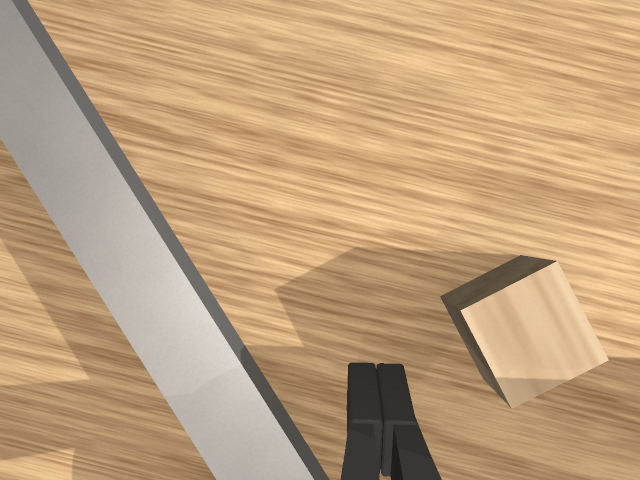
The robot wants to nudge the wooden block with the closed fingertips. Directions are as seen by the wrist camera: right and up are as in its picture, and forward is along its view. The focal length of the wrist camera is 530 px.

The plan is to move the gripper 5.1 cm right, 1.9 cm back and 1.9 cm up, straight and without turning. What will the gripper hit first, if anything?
The wooden block
